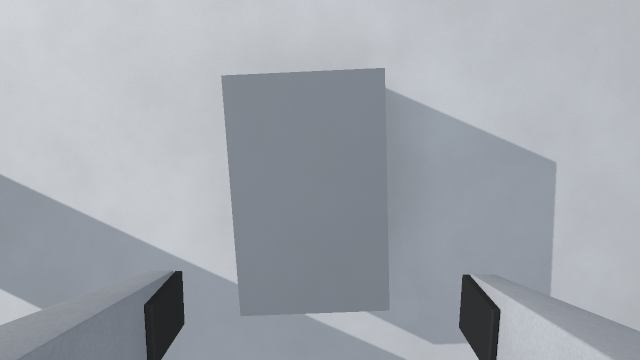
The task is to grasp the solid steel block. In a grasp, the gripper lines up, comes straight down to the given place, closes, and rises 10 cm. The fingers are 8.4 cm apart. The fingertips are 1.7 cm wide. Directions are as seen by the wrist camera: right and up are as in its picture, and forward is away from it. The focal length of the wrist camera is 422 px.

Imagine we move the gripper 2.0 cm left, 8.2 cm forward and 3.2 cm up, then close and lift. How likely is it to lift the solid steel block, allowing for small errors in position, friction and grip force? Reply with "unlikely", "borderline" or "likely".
unlikely
